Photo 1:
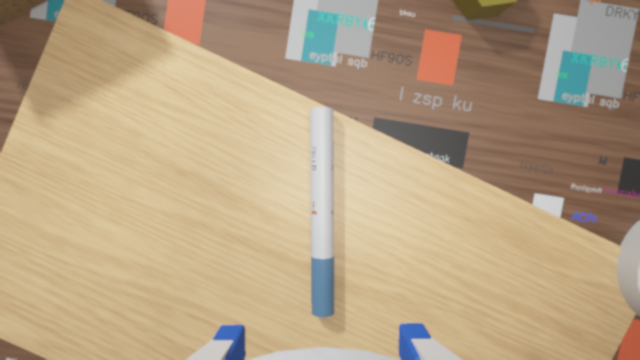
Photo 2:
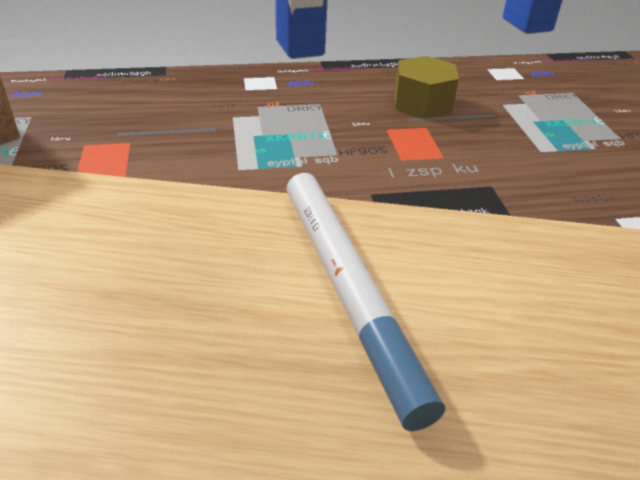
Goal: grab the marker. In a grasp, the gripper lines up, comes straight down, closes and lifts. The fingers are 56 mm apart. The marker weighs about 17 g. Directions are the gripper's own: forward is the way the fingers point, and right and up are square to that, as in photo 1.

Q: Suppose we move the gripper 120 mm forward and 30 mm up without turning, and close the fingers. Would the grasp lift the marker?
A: Yes
